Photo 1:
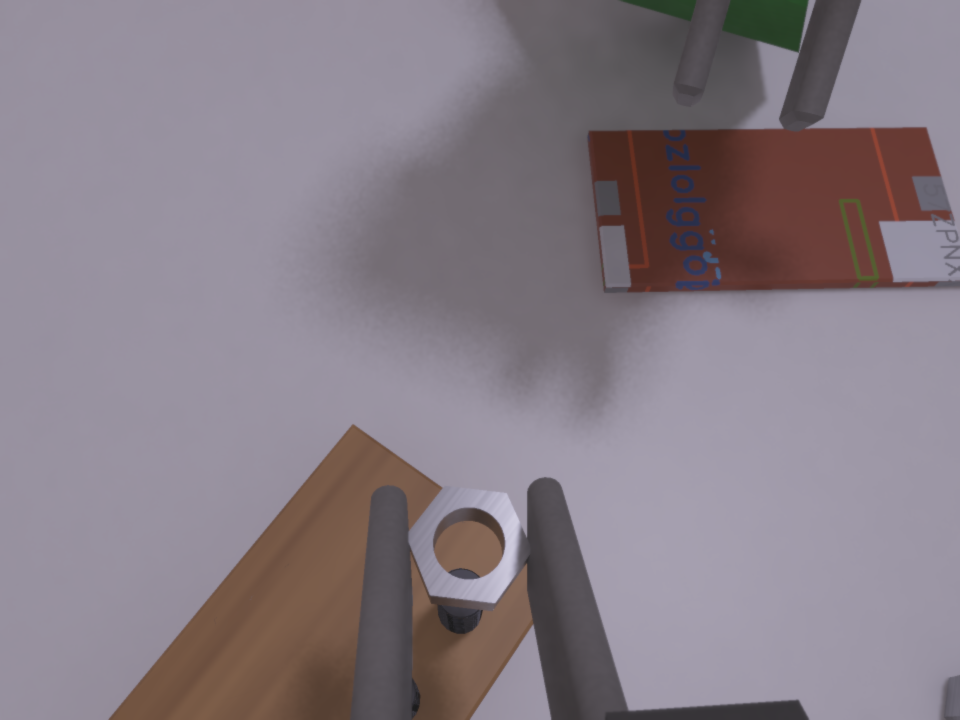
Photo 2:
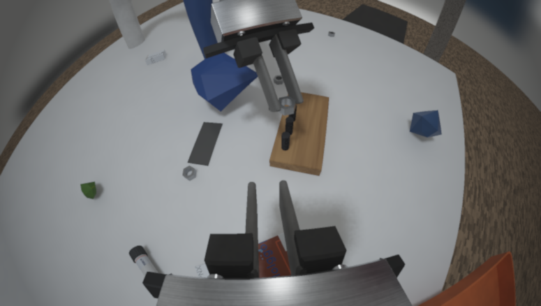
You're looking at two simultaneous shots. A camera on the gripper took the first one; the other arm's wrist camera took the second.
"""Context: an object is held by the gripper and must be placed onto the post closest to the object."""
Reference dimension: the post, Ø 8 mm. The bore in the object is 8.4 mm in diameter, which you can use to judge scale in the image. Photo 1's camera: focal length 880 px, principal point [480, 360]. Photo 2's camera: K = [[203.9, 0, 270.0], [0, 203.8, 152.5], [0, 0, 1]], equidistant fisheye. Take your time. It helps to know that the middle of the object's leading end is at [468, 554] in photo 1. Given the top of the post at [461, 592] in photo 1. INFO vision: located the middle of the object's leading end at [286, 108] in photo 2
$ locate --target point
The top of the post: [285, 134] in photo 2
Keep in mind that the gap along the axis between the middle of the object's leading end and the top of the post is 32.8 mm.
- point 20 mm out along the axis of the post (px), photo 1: [463, 569]
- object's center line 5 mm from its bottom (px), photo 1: [468, 546]
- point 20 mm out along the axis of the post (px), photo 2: [286, 120]
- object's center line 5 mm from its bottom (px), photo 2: [286, 104]
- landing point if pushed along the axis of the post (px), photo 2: [285, 134]
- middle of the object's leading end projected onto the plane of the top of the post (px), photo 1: [463, 596]
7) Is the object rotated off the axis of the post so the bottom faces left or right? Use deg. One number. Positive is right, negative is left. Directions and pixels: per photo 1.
0
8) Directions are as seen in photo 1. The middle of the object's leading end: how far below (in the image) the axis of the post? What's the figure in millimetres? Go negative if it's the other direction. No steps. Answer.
0.6
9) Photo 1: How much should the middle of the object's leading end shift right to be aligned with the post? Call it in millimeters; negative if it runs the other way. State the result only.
-0.4
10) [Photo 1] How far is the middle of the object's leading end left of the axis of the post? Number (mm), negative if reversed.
-0.4
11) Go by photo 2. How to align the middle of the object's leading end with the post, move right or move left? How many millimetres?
0.6 mm right
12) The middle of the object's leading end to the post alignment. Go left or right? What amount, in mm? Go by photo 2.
0.6 mm right
